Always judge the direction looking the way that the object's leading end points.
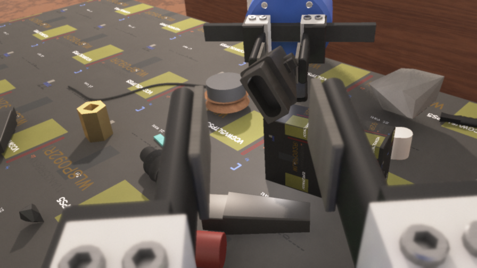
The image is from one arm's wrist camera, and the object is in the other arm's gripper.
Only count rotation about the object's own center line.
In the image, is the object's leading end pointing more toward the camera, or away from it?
toward
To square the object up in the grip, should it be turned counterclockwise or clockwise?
counterclockwise
